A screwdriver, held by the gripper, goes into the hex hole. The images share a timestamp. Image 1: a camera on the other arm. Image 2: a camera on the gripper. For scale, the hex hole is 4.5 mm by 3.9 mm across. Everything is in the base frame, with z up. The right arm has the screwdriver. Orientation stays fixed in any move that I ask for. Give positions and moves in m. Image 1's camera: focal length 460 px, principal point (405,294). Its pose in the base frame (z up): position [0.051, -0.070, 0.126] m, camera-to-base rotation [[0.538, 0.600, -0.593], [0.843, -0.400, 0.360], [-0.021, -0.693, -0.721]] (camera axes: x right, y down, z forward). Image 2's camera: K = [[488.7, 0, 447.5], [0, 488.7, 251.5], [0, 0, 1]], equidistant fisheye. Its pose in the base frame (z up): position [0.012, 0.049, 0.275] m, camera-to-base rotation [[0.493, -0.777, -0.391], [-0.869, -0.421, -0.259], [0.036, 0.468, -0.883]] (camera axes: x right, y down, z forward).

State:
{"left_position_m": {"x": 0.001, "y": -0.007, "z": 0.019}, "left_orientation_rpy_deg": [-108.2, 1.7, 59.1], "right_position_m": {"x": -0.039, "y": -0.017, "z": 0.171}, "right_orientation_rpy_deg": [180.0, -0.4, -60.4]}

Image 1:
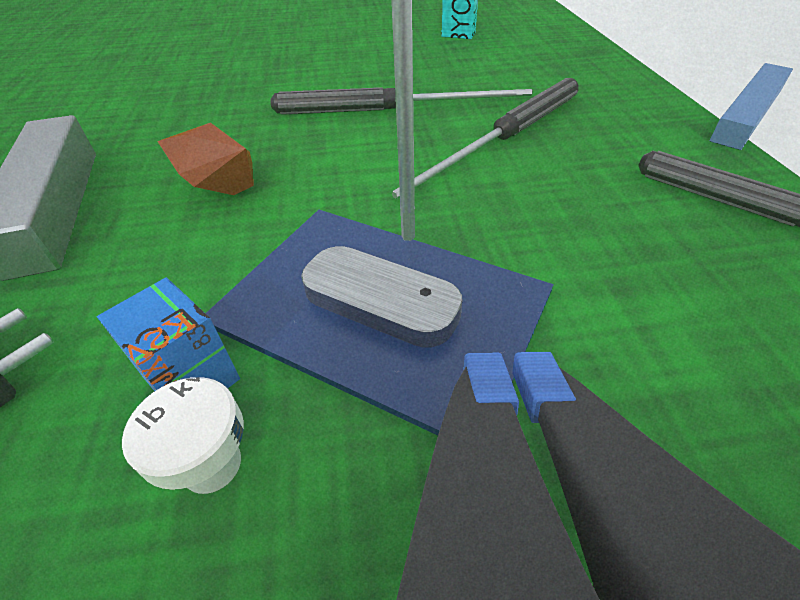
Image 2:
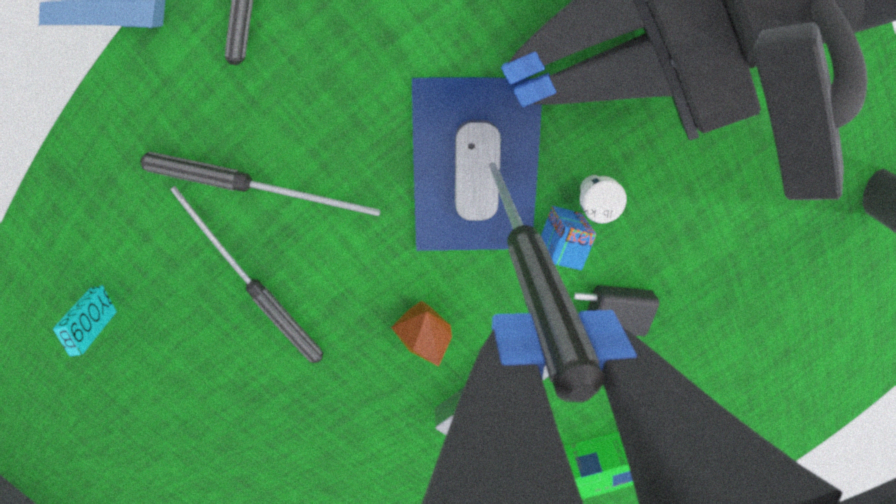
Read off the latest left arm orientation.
[-108.2, 1.7, 59.1]
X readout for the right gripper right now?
-0.039 m
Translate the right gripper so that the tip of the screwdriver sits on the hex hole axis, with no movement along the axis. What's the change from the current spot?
{"x": -0.002, "y": 0.008, "z": 0.000}
